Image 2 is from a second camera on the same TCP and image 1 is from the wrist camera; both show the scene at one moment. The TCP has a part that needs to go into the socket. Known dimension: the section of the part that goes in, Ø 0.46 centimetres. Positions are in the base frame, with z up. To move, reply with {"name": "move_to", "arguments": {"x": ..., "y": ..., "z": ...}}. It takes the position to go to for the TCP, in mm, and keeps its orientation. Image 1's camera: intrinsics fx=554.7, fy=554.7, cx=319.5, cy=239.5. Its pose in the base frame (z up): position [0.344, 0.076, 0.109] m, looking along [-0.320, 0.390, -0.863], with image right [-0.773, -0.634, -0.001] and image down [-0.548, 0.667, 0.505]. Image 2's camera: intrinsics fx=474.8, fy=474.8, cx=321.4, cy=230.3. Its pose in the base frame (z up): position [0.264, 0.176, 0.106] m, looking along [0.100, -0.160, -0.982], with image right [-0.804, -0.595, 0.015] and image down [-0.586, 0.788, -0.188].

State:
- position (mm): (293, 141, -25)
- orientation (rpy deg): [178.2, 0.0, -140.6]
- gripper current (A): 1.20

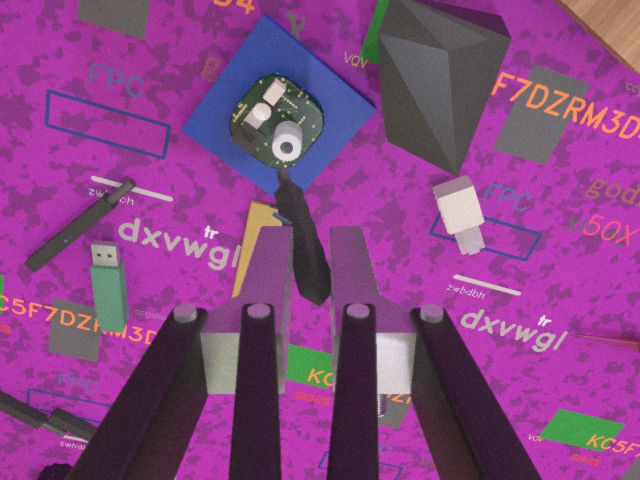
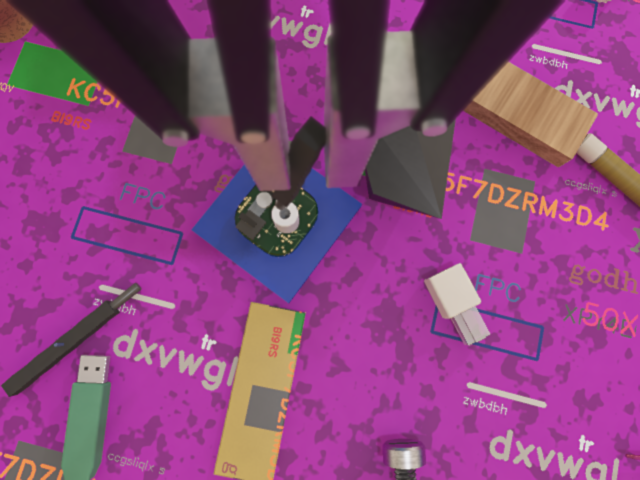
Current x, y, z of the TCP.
(293, 141, -25)

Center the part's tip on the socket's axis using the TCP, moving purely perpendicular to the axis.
{"name": "move_to", "arguments": {"x": 294, "y": 140, "z": -25}}

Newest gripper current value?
1.20 A
